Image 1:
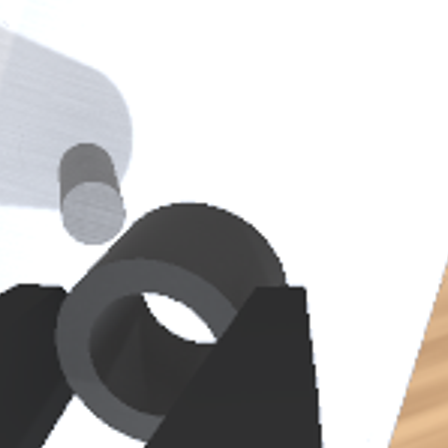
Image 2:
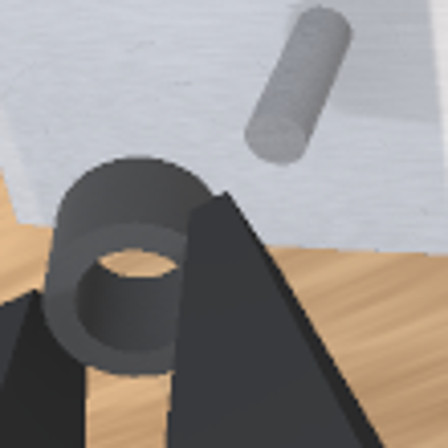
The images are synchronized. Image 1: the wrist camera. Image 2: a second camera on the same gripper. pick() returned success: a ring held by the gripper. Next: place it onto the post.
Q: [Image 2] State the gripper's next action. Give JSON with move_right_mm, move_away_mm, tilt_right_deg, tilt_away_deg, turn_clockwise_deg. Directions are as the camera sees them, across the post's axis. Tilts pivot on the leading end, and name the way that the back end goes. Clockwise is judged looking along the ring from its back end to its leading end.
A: {"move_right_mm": 10.9, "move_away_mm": -5.7, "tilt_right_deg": -12, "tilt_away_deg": 20, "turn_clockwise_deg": 0}
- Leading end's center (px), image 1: (199, 288)
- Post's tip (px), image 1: (93, 213)
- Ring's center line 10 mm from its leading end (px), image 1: (176, 322)
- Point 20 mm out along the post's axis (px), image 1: (100, 255)
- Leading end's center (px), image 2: (139, 230)
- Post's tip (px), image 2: (275, 139)
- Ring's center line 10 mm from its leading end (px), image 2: (137, 267)
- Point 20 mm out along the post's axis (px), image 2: (233, 231)
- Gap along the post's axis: 21.9 mm
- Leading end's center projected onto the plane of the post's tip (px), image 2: (192, 133)
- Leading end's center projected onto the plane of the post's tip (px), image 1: (177, 239)
